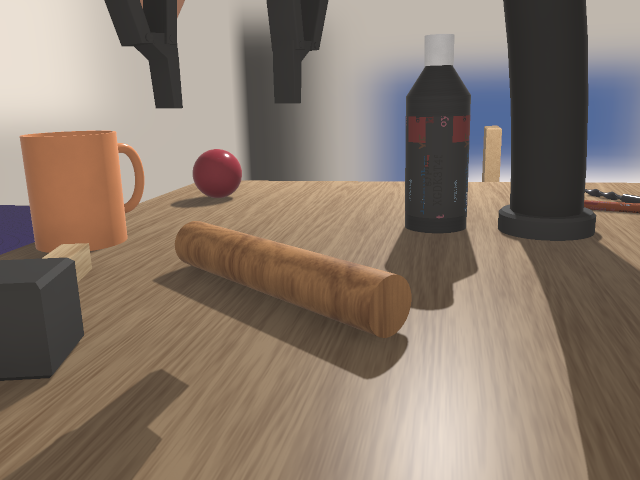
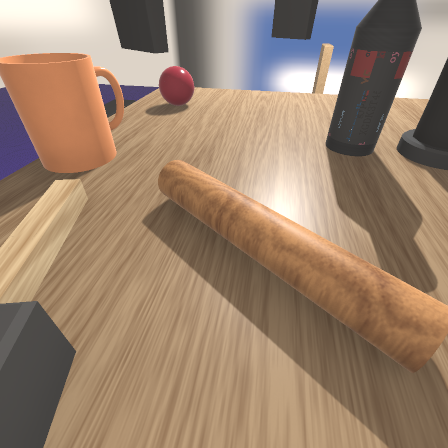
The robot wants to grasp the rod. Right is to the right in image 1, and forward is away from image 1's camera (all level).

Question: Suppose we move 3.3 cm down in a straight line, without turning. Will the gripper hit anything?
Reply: No
